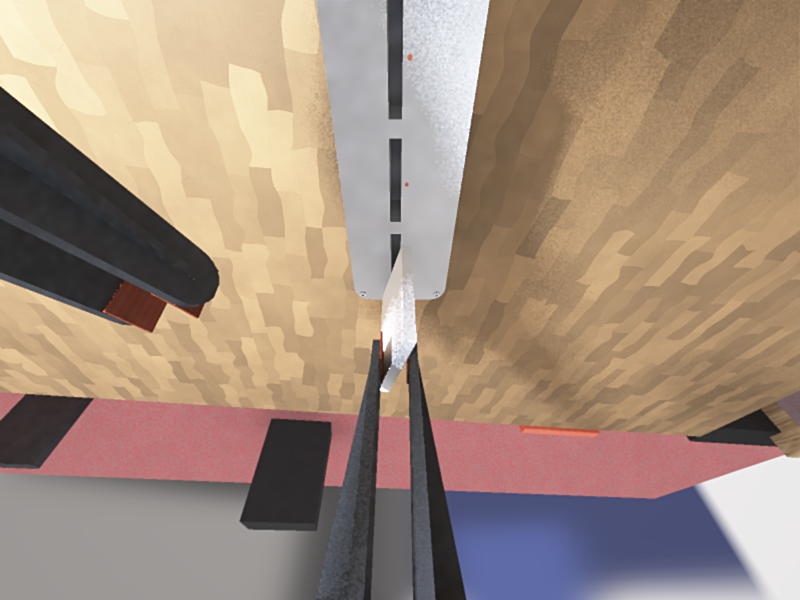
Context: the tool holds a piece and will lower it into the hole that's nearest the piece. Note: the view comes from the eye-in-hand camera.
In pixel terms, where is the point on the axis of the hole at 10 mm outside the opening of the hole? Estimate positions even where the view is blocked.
[395, 273]

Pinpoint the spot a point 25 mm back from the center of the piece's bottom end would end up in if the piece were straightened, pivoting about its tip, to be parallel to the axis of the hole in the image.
[395, 301]

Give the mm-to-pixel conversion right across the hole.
1.6

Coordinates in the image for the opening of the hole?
[395, 263]

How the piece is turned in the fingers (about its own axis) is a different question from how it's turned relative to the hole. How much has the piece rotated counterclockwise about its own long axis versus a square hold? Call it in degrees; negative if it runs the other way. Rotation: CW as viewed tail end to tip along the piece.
-17

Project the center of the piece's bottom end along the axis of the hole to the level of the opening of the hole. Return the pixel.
[396, 266]

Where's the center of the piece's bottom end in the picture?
[395, 273]

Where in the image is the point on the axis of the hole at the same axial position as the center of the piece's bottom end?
[395, 270]

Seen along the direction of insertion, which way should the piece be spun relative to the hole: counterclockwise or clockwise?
It should be spun counterclockwise.

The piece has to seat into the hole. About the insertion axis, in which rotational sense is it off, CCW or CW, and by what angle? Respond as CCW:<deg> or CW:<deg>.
CW:17

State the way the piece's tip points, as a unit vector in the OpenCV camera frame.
[-0.01, -0.70, 0.72]

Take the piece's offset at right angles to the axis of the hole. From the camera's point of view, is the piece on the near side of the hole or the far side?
The far side.

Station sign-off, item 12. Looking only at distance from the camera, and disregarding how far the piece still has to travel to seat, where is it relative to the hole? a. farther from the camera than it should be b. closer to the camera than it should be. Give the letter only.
a

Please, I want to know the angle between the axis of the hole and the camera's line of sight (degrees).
38
